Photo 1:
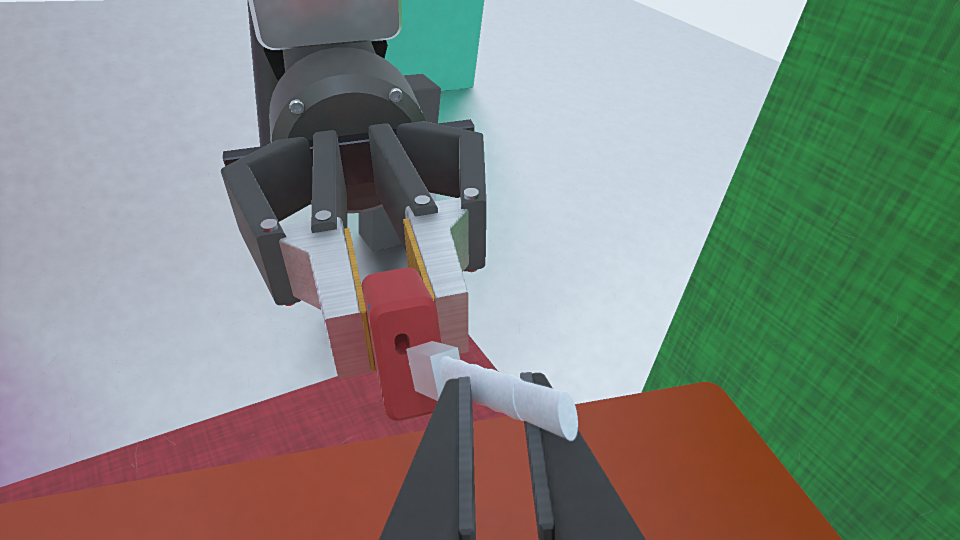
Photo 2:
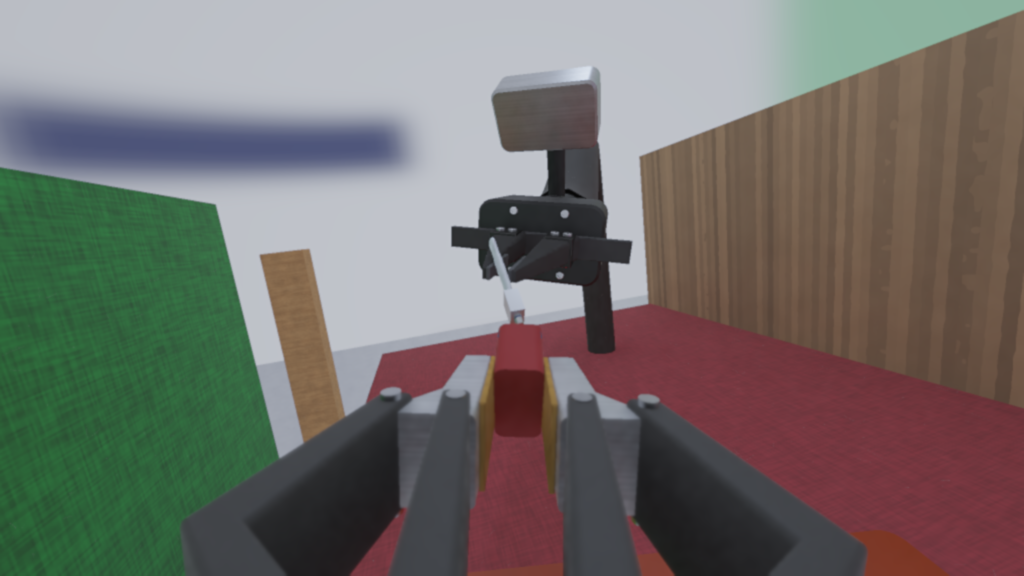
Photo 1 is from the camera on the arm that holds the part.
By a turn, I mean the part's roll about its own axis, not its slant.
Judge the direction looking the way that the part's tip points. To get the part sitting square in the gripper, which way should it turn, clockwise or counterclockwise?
Clockwise
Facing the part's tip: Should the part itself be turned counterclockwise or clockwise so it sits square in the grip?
Counterclockwise
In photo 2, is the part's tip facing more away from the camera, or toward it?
Toward
